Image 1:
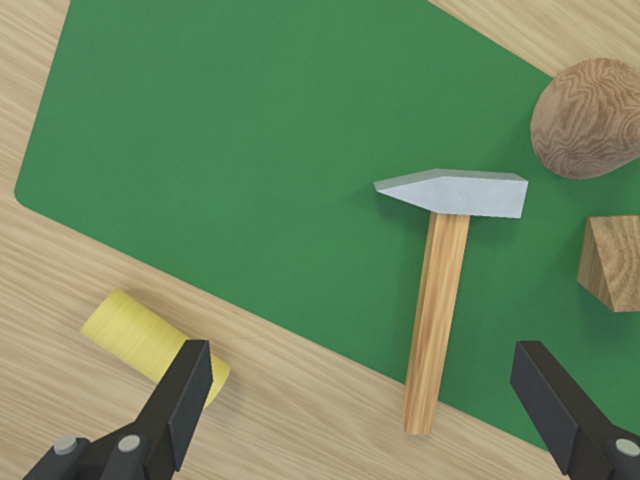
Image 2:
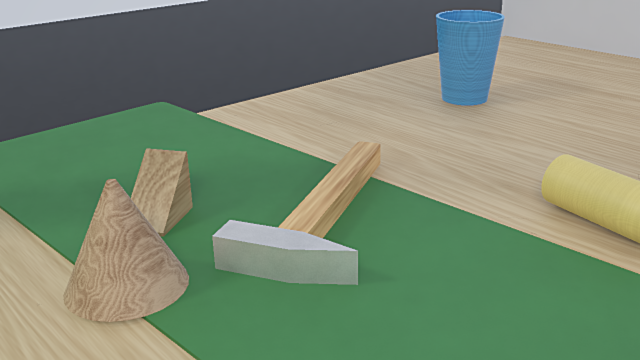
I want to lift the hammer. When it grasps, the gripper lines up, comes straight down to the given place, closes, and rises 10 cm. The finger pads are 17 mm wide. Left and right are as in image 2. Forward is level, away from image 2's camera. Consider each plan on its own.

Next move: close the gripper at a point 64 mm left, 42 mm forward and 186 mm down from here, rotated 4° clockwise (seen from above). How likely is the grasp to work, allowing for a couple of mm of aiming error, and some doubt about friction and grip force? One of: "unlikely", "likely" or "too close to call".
likely

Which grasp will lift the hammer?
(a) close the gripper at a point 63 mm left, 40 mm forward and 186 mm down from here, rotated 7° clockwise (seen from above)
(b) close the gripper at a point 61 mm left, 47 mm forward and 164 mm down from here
(a)

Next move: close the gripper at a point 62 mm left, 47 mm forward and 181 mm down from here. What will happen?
It's held firmly, and lifts cleanly.

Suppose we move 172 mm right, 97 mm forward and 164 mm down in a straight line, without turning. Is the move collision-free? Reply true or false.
true
